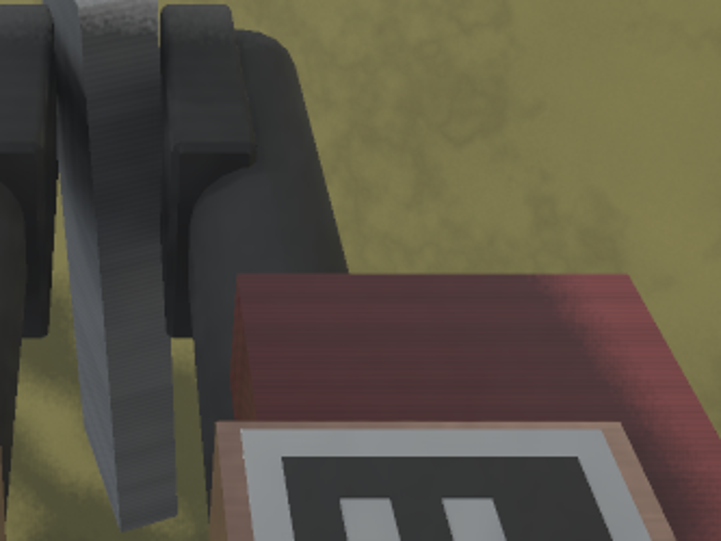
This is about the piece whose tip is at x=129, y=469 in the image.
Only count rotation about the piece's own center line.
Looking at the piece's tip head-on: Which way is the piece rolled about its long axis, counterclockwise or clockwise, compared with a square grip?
Clockwise
